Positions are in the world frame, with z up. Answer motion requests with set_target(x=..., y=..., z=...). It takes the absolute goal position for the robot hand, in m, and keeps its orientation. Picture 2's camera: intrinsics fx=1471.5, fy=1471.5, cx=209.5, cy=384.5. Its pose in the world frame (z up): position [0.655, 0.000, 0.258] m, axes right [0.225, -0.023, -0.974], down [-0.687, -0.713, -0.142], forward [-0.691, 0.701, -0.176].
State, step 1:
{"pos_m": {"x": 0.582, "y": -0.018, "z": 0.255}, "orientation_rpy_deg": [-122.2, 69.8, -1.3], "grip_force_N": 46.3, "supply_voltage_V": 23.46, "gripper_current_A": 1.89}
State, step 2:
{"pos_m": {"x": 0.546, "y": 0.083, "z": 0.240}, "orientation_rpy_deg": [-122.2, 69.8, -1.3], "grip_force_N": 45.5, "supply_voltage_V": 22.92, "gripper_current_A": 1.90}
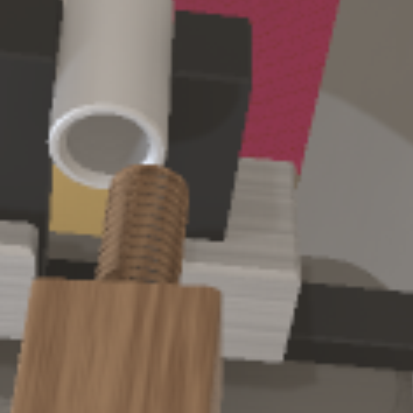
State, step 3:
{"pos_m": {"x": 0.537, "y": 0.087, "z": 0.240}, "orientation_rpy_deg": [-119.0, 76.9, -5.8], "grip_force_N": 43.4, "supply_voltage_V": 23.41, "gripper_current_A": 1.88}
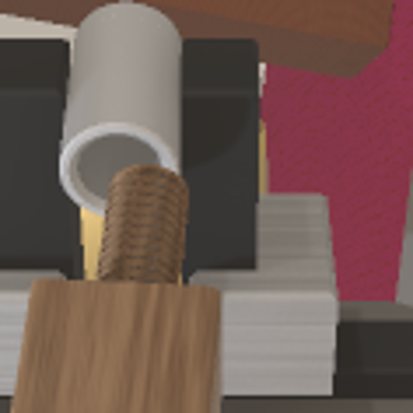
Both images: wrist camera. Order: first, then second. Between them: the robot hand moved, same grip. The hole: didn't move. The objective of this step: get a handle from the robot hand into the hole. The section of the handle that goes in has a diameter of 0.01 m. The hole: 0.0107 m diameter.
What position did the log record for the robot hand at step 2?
{"x": 0.546, "y": 0.083, "z": 0.240}

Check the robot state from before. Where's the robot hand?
{"x": 0.537, "y": 0.087, "z": 0.240}

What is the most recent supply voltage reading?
23.41 V
